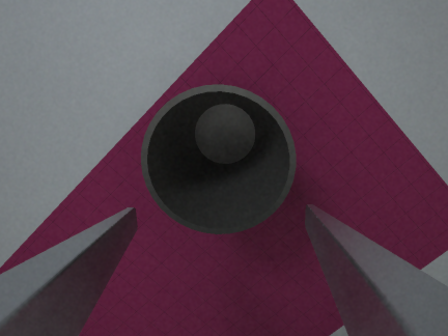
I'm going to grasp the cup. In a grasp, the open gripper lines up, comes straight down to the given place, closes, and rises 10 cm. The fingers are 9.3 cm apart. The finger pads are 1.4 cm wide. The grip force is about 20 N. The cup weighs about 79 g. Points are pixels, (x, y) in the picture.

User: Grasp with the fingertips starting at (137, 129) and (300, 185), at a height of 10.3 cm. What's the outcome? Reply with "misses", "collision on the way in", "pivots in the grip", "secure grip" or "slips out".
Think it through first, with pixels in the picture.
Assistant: Way in: clear.
Between the pads: nothing. They close 0.3 cm short of it.
Answer: misses
